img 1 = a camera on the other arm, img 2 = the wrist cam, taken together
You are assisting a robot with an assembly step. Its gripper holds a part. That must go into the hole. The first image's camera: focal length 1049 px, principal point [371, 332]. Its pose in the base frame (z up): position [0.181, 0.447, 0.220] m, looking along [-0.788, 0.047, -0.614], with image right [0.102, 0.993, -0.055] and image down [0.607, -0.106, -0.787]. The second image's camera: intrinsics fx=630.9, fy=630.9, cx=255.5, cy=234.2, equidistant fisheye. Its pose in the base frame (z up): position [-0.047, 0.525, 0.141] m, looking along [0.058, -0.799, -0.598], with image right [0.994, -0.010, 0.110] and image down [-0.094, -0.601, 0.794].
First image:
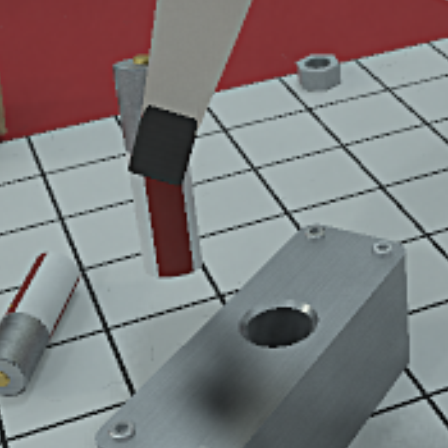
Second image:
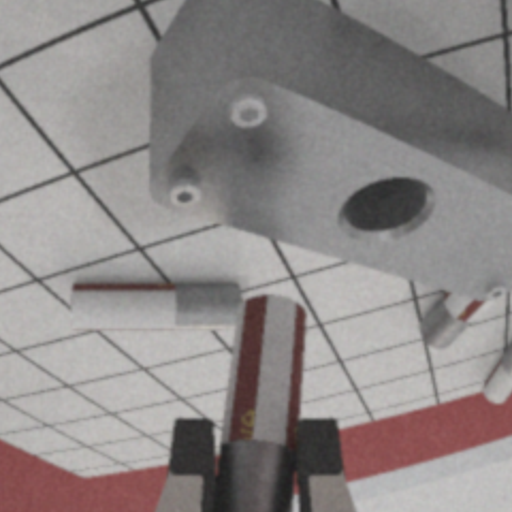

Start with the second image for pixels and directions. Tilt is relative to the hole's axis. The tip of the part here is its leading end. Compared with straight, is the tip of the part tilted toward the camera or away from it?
The tip is tilted 4° away from the camera.
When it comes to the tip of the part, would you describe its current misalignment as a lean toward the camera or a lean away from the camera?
Away
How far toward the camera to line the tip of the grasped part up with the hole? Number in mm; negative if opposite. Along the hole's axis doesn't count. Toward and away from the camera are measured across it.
20.1
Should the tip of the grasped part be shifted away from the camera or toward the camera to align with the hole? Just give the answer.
Toward
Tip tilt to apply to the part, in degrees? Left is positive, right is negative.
+11°
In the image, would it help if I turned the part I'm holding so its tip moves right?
No
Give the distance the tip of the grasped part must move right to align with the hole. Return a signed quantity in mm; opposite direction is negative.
25.9
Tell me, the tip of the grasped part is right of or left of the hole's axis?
Left
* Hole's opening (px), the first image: [278, 322]
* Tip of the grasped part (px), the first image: [173, 267]
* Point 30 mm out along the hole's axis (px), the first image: [263, 212]
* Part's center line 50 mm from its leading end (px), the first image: [144, 62]
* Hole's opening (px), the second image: [387, 211]
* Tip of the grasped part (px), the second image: [272, 312]
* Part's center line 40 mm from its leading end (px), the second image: [253, 502]
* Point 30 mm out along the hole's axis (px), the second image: [429, 359]
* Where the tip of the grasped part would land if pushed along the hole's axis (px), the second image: [269, 295]
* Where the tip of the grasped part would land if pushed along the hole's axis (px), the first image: [176, 281]
